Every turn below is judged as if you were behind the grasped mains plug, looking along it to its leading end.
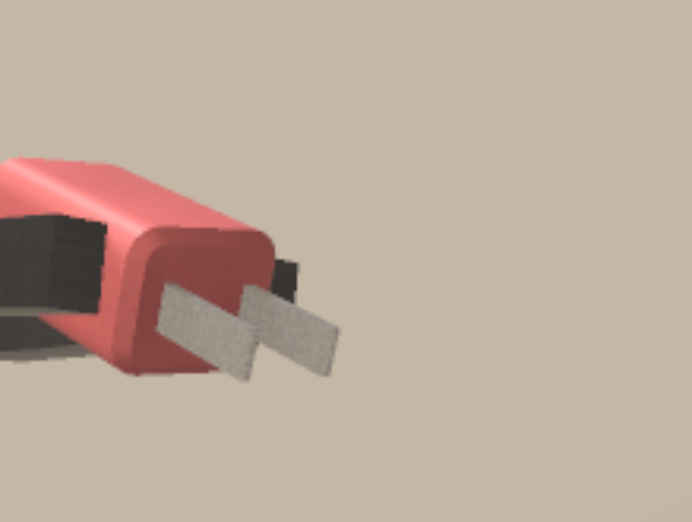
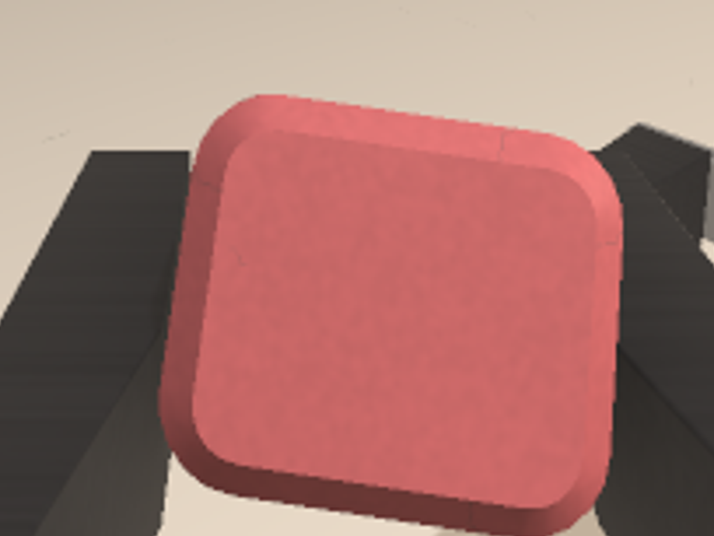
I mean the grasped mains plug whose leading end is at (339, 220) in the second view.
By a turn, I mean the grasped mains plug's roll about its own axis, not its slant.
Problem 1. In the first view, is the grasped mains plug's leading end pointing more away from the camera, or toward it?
Toward
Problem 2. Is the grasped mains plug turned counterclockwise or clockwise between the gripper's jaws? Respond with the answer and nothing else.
Clockwise
